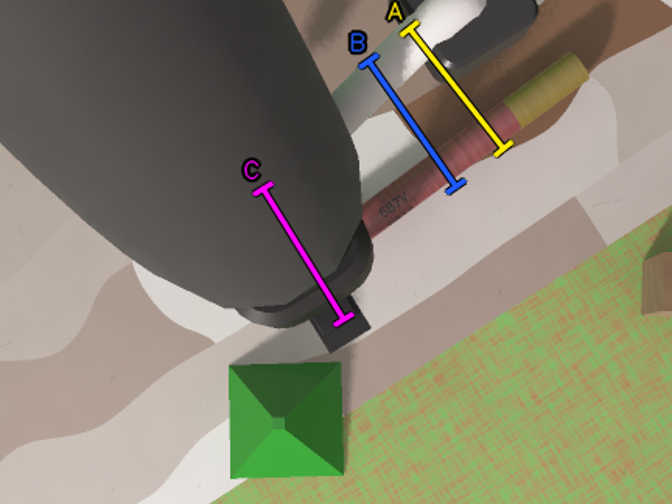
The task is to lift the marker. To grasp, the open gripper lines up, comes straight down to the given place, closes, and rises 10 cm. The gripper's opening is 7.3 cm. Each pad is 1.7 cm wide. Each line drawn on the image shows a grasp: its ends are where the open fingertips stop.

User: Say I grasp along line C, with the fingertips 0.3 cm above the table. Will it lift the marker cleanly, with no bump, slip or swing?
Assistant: No
